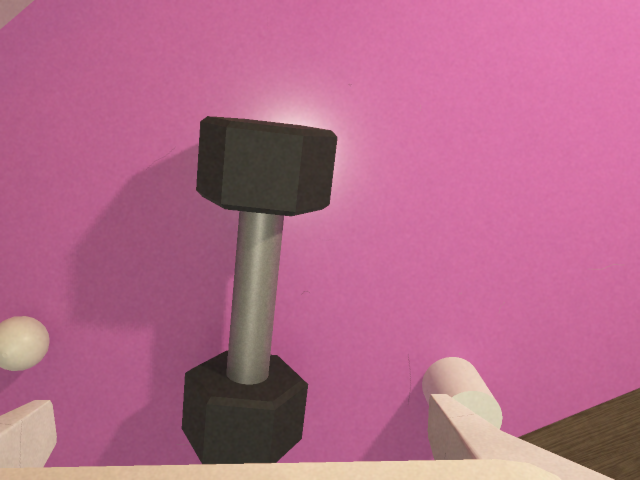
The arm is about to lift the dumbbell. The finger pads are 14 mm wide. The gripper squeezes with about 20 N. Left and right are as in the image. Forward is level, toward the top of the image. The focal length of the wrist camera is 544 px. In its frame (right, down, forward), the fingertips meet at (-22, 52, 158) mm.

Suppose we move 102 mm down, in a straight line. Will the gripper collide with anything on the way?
No.

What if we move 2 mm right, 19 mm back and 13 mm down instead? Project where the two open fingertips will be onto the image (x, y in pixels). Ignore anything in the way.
(86, 452) and (422, 446)

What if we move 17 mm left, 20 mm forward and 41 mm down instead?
(51, 305) and (359, 301)
